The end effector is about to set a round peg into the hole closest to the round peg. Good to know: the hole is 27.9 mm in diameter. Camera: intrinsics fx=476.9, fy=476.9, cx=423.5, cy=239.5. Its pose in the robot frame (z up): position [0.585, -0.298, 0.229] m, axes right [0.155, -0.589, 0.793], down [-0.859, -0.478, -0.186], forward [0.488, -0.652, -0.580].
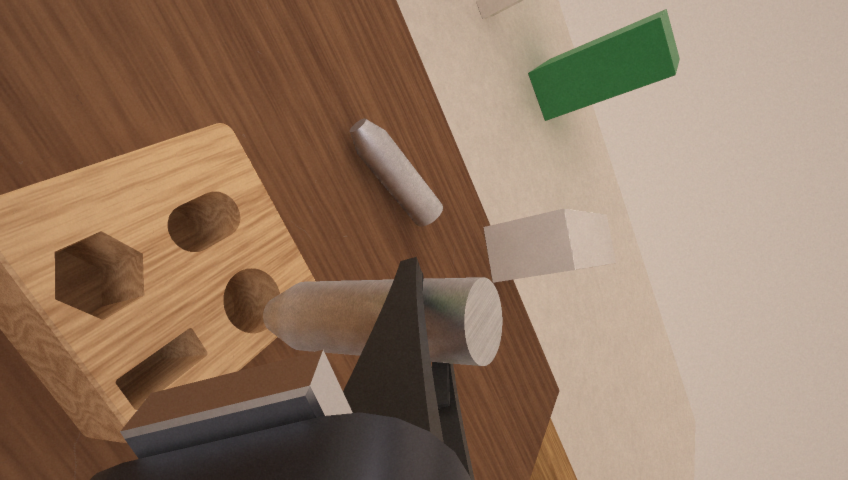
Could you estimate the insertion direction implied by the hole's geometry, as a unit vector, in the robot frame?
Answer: [0.00, 0.00, -1.00]
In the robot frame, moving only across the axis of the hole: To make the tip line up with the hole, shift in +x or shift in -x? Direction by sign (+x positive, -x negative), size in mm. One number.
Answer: 7
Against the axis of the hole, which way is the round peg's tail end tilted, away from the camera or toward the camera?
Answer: Away
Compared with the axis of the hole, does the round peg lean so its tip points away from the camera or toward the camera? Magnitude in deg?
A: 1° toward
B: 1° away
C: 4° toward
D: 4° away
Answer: C
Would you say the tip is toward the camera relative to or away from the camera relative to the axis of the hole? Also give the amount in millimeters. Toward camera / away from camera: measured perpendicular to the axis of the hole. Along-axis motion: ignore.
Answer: 1 mm toward
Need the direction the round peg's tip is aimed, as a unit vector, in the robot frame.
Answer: [0.08, 0.12, -0.99]
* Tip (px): (277, 314)
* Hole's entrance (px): (253, 300)
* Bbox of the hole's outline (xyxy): [223, 268, 280, 333]
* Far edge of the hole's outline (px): (280, 296)
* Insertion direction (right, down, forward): [-0.79, 0.19, 0.58]
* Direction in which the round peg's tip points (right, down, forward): [-0.84, 0.06, 0.54]
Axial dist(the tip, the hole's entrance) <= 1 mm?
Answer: No
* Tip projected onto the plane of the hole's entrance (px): (254, 318)
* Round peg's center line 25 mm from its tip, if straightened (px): (318, 308)
